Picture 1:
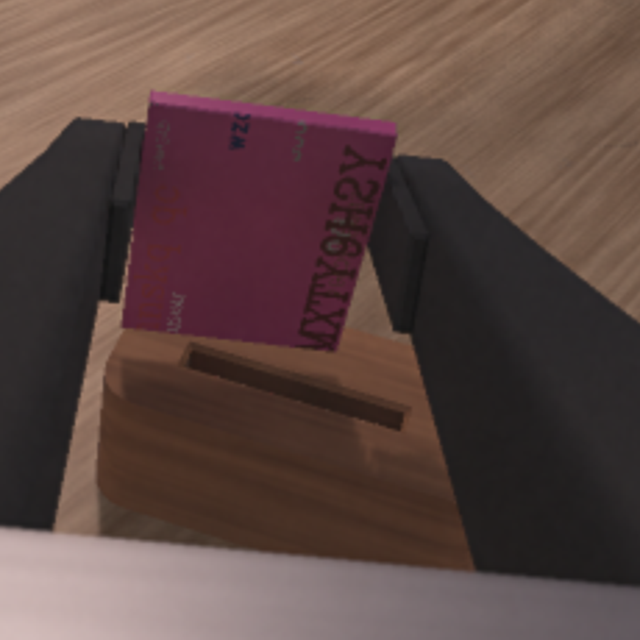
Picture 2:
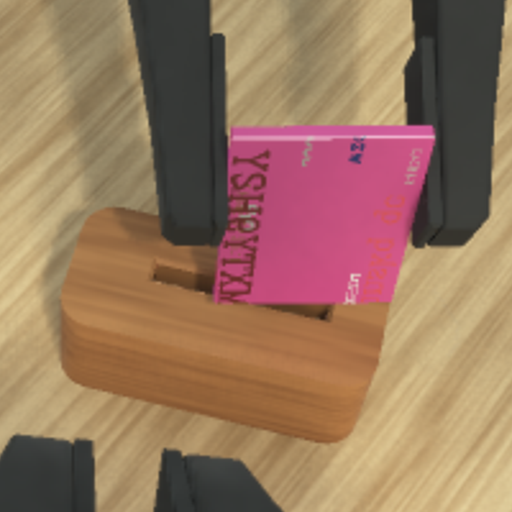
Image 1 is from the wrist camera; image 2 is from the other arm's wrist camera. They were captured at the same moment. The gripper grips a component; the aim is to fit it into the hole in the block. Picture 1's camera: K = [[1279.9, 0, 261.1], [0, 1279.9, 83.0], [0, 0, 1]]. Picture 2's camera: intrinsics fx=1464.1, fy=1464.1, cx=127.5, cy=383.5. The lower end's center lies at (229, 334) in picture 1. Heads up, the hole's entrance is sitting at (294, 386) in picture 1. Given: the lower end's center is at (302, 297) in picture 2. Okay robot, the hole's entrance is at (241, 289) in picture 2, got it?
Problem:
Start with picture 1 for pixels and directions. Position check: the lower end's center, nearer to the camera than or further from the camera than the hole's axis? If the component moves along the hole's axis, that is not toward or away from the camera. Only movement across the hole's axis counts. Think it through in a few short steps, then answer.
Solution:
Picture 1: lower end at (229, 334), hole at (294, 386)
Picture 2: lower end at (302, 297), hole at (241, 289)
Let g be the gap along the axis, d the offset away from picture 1's camera, and s the offset to the right in picture 1
s ≈ -8.1 mm
In picture 1 it looks 4.0 mm out along the axis: 0.7 g + 0.71 d + 0.03 s = 4.0
In picture 2 it looks 0.5 mm out along the axis: 0.56 g - 0.82 d - 0.08 s = 0.5
Solving: g = 3.5 mm, d = 2.6 mm
So: Further
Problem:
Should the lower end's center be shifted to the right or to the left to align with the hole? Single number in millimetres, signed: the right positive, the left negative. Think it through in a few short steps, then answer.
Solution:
Lower end at (229, 334), hole at (294, 386)
Gap along the axis ≈ 3.4 mm
Pushed straight in, it lands at (226, 356)
Its miss has a component of 72.4 px to the left
Scale that way ≈ 8.99 px/mm
Offset = 72.4 / 8.99 = 8.1 mm
So: 8.1
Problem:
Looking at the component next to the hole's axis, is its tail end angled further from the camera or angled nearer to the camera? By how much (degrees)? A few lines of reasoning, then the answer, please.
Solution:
If it were straight, the component would be seen about 46° from end-on
It's seen about 42° from end-on
Its tail end leans 46 - 42 = 4° nearer to the camera, so its lower end points further from the camera
So: Nearer, 4°
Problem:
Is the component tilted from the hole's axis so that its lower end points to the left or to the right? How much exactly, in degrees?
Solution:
Left, 2°
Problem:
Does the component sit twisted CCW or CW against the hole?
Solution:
It sits twisted 15° CCW.
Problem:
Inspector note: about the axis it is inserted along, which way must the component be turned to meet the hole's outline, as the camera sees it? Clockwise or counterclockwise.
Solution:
clockwise
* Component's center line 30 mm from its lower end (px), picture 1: (271, 127)
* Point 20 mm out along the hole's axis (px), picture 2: (258, 202)
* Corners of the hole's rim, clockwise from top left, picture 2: (157, 261), (330, 301), (327, 318), (152, 277)
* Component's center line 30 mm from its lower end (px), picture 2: (330, 143)
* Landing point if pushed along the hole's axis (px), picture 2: (298, 311)
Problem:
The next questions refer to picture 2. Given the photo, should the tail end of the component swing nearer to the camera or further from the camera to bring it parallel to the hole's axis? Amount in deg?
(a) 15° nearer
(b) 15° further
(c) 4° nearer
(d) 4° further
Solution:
c
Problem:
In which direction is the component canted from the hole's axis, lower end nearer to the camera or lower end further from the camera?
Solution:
Nearer
